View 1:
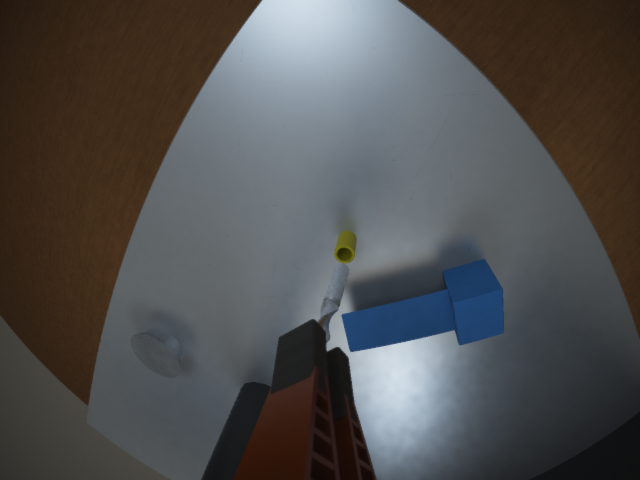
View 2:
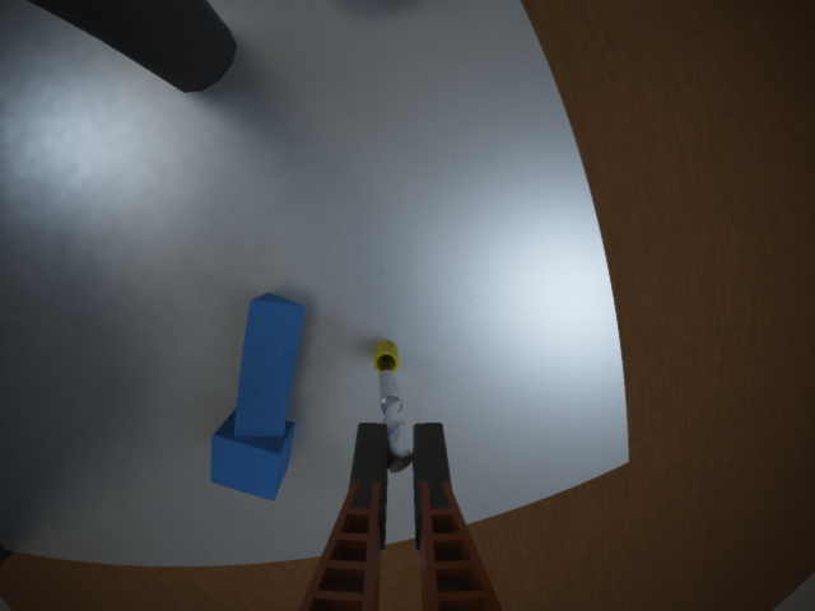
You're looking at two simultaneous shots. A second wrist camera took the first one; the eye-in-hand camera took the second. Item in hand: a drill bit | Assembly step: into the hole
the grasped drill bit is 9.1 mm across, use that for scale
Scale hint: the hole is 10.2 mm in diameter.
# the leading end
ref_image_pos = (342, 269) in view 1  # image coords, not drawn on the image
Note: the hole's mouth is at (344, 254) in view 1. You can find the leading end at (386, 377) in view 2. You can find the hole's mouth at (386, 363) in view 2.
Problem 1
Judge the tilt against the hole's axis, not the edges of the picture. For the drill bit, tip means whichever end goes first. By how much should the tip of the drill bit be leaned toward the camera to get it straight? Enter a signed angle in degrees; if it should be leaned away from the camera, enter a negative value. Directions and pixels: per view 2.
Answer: 1.9°
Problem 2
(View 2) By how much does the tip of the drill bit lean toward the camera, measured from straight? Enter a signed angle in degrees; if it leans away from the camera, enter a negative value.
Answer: -1.9°
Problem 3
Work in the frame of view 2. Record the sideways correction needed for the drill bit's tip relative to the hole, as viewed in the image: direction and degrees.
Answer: Right, 3.1°
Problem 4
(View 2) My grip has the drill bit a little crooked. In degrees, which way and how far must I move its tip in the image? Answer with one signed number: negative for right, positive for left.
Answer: -3.1°
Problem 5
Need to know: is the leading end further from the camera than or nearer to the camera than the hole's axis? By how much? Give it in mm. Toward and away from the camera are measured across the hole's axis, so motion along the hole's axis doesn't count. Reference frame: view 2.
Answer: 0.9 mm further
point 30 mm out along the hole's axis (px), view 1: (339, 278)
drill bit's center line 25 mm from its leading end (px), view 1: (335, 290)
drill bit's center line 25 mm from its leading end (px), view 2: (389, 395)
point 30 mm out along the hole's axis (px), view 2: (385, 382)
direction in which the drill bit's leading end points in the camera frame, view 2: [-0.09, -0.13, 0.99]
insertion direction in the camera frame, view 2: [-0.03, -0.17, 0.99]
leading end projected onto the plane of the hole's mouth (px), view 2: (386, 364)
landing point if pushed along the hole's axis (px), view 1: (345, 253)
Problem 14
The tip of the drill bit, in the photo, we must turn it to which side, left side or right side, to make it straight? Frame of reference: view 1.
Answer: left
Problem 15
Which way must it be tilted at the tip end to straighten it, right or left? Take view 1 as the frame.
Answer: left
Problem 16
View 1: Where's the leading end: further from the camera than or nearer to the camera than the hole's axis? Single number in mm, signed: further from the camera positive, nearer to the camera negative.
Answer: -0.9
